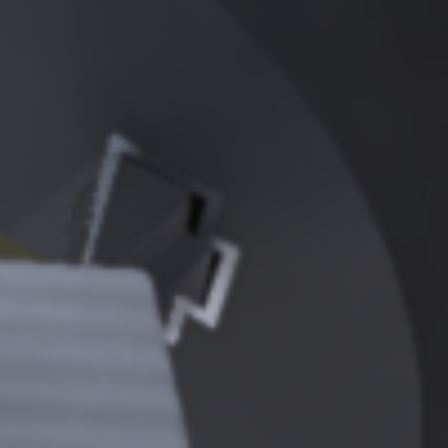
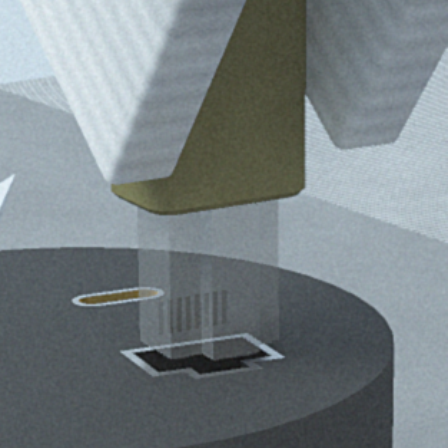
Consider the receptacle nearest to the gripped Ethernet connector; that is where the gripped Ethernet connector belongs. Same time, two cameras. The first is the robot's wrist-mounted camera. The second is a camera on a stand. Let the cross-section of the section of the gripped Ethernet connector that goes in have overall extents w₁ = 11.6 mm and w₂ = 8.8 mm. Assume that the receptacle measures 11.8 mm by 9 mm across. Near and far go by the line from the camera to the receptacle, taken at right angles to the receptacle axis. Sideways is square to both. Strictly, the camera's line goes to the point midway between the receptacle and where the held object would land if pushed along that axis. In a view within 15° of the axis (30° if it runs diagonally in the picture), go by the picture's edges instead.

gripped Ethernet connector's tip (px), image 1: [137, 236]
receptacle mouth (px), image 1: [143, 240]
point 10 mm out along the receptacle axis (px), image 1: [68, 312]
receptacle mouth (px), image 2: [201, 354]
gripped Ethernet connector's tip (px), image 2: [208, 342]
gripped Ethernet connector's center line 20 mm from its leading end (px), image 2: [206, 143]
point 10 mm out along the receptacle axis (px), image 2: [200, 256]
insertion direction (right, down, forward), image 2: [0.08, 0.95, 0.30]
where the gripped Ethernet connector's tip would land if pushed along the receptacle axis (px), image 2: [209, 353]
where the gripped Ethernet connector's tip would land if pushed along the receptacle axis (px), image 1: [145, 229]

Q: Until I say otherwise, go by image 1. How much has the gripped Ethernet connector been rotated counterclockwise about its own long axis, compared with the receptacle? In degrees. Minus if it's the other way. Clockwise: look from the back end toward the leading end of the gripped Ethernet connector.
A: 4

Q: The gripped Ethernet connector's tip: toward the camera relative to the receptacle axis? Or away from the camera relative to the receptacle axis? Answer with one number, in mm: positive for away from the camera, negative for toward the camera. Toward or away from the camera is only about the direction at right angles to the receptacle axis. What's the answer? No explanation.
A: -1

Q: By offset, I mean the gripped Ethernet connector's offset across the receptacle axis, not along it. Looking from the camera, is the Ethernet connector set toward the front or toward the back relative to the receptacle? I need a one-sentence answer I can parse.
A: It is set toward the front.

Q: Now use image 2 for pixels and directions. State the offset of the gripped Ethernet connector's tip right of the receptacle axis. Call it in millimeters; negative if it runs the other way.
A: 1

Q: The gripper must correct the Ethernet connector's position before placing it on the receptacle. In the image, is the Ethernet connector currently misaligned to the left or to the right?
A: To the right
